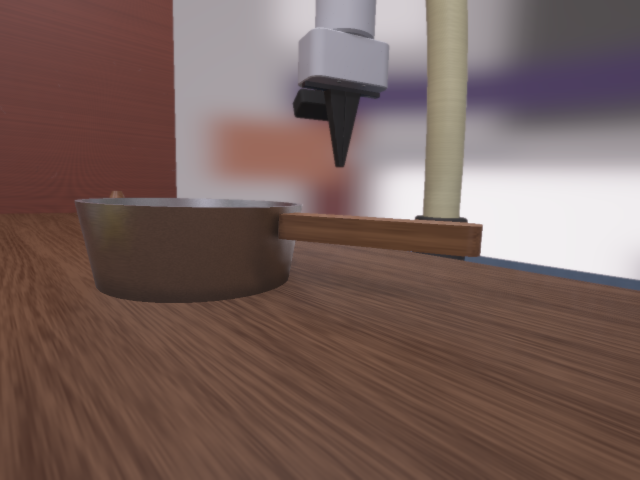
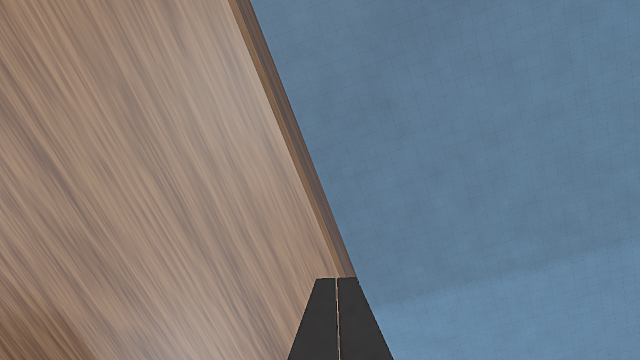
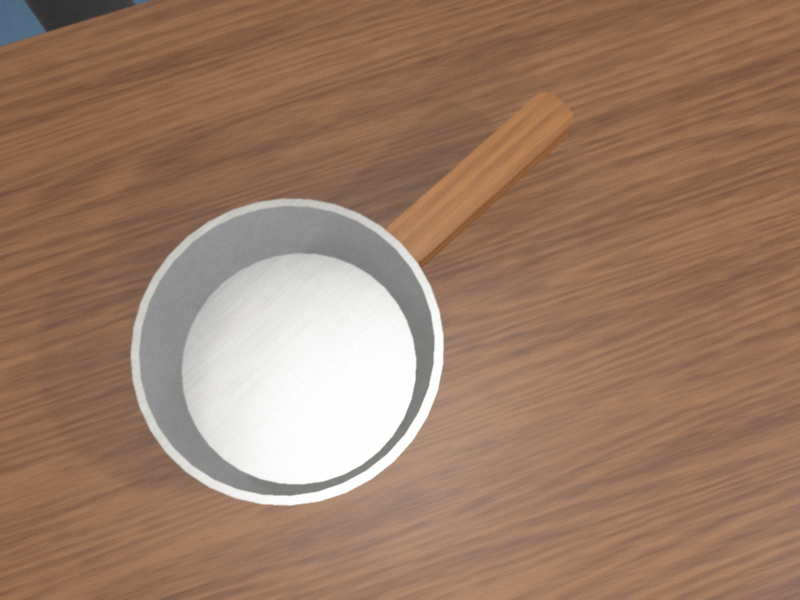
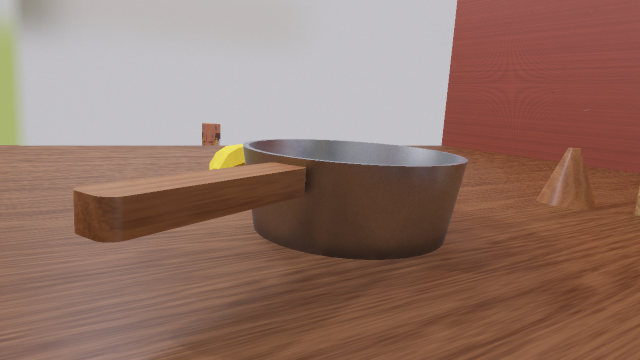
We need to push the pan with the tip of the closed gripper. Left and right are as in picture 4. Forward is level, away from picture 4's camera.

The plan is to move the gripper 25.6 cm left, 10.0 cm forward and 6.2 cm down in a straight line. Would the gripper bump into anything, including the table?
Yes
